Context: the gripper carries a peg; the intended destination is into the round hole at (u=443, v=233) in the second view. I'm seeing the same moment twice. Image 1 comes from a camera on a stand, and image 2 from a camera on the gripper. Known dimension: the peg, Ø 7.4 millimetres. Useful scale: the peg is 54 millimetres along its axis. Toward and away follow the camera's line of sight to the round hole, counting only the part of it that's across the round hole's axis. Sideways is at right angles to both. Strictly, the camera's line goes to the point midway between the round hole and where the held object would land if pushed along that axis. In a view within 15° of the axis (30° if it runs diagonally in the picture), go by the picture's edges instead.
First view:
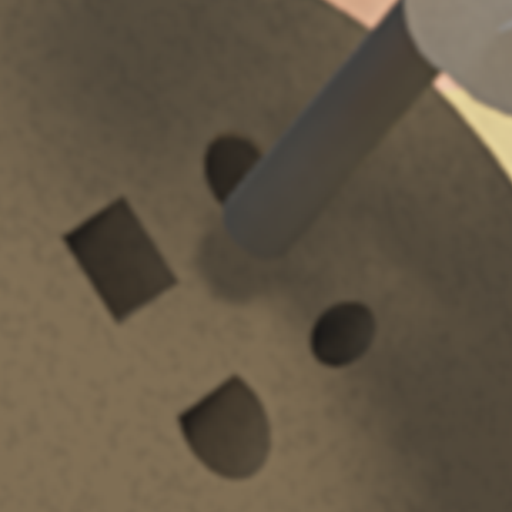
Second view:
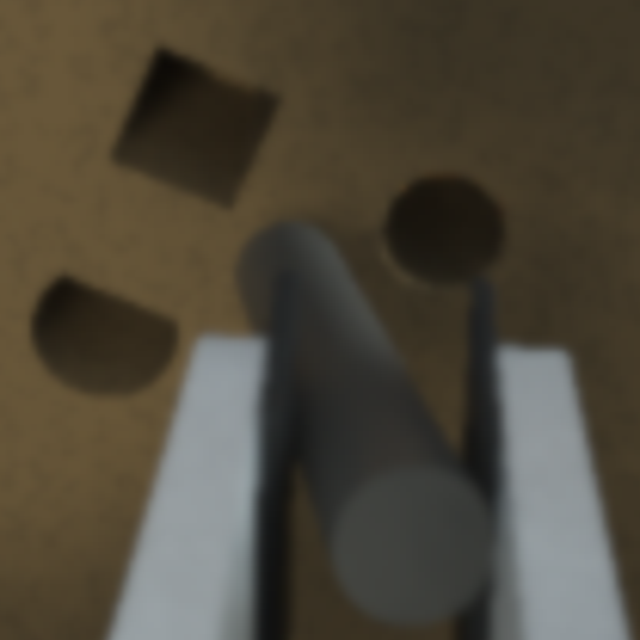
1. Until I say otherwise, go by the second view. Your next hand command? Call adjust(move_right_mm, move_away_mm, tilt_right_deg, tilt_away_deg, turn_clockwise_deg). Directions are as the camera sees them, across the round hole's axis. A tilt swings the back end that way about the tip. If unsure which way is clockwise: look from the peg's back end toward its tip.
adjust(10.8, -0.4, -9, 13, 0)
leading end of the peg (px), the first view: (256, 227)
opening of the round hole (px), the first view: (242, 176)
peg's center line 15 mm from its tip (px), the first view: (340, 129)
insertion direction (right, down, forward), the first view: [-0.65, 0.38, 0.66]
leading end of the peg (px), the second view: (287, 274)
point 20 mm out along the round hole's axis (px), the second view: (446, 361)
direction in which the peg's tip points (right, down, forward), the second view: [-0.11, -0.15, 0.98]
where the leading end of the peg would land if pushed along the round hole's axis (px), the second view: (293, 229)
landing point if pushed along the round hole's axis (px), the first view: (205, 256)
